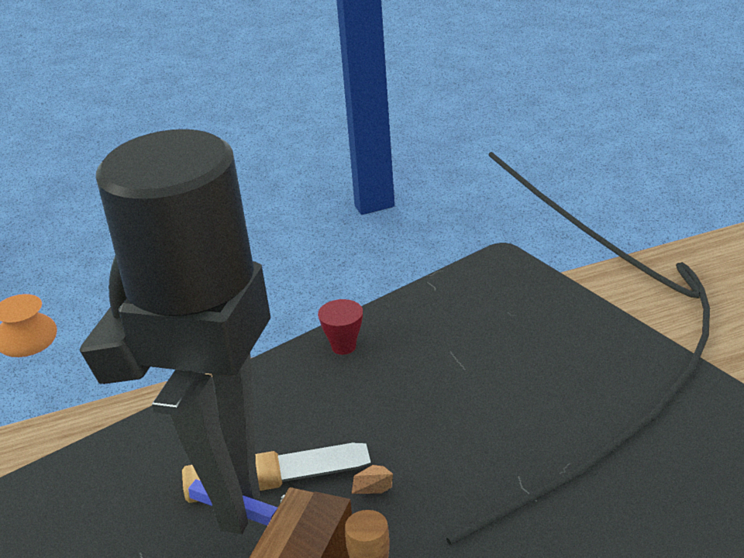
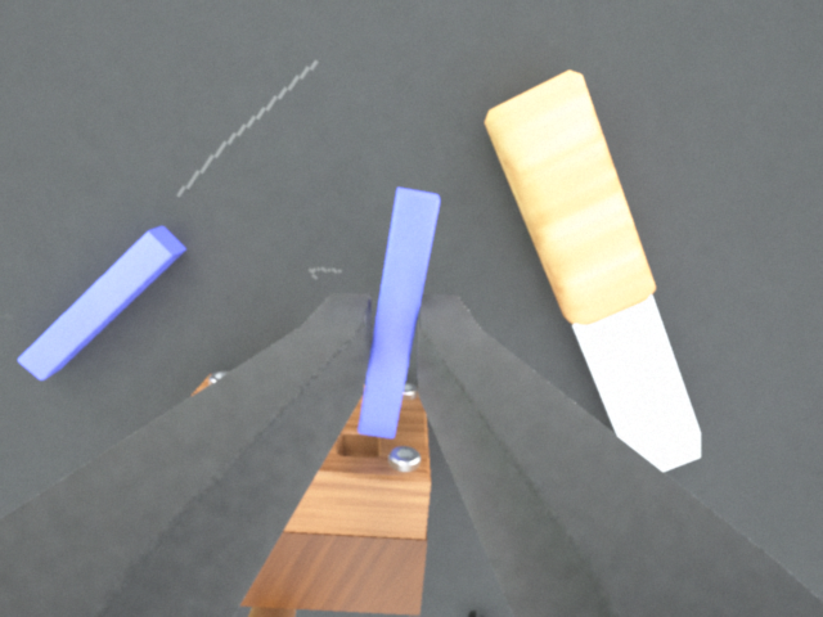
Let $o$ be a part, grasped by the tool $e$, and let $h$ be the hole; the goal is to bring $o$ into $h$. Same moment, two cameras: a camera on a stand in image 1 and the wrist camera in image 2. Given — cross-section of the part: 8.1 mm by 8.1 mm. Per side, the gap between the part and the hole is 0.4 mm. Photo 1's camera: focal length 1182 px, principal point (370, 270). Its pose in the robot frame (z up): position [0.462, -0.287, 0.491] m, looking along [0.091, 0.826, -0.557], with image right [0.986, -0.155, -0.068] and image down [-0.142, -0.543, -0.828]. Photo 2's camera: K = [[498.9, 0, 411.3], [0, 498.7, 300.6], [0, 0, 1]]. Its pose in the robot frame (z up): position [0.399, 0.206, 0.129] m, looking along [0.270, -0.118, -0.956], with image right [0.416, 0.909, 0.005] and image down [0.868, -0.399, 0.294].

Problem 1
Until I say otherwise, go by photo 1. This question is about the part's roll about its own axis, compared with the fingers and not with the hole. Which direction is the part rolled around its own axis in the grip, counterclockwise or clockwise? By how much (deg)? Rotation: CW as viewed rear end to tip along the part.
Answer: 0 degrees
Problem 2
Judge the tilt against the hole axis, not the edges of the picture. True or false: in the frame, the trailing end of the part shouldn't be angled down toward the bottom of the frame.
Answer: False
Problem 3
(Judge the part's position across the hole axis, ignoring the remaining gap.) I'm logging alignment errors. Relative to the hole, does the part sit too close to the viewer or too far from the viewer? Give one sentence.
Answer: It sits too far from the viewer.
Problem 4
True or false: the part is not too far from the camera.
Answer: False
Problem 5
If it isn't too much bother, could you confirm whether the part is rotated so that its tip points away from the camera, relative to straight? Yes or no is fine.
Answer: No
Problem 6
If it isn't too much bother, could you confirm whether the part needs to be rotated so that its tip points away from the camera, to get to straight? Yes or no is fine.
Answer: Yes
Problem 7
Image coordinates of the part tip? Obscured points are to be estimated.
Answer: (274, 517)
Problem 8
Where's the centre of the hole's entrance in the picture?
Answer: (279, 522)
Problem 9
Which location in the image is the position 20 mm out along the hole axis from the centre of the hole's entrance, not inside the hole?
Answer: (245, 515)
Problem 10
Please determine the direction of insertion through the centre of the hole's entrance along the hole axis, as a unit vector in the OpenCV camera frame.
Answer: [0.94, 0.14, -0.32]
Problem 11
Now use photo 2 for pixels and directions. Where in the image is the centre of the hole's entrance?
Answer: (359, 443)
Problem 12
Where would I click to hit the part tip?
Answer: (377, 425)
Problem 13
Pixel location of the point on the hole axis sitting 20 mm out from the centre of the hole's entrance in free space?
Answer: (363, 362)
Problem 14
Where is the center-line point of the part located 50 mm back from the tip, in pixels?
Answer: (416, 204)
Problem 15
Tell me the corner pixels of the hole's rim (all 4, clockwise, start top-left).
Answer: (342, 431), (380, 434), (378, 456), (337, 454)
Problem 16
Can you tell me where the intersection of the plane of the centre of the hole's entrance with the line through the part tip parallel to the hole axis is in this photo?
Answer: (376, 442)
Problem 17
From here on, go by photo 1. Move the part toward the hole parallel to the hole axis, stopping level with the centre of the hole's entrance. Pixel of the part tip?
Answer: (282, 519)
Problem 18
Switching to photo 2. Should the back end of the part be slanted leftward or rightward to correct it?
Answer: It should be slanted leftward.
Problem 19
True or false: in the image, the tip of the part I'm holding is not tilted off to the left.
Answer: False
